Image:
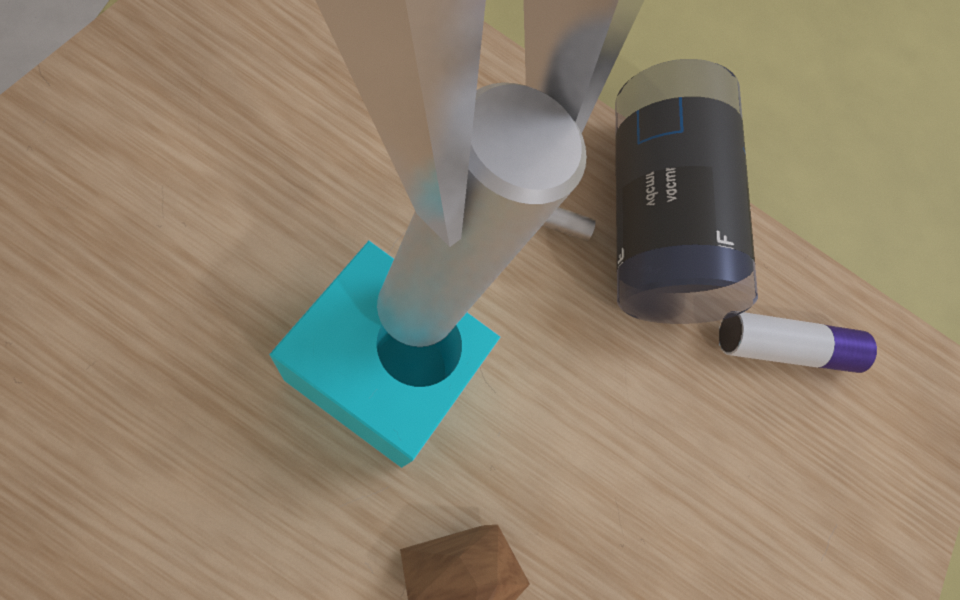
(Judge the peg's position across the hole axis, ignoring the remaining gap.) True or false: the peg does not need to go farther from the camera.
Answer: True
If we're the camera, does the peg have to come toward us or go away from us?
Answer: toward us
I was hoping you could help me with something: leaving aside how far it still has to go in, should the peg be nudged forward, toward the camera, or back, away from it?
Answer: forward
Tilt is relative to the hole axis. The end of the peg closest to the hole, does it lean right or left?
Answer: It leans left.
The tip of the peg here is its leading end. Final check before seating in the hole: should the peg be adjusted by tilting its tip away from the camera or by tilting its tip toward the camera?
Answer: It should be adjusted by tilting its tip 4° away from the camera.
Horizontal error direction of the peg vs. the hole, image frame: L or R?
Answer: L
